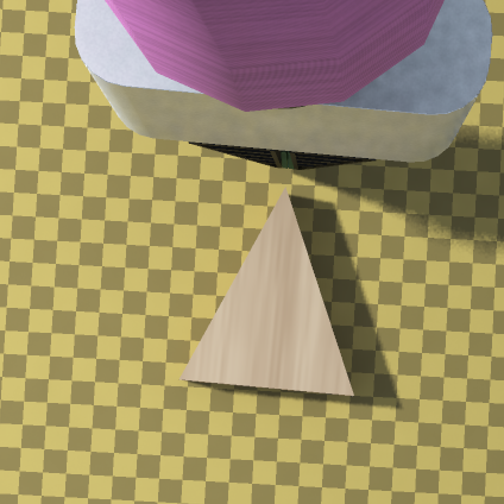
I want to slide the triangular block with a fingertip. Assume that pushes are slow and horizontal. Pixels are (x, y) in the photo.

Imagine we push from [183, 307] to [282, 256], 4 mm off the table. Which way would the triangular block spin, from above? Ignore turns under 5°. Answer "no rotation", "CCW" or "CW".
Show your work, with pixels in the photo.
In the photo, it goes mostly right.
The center of mass is at [273, 321].
The push's line passes above the center of mass.
Pushing right, above the center of mass, turns it clockwise.
Answer: CW
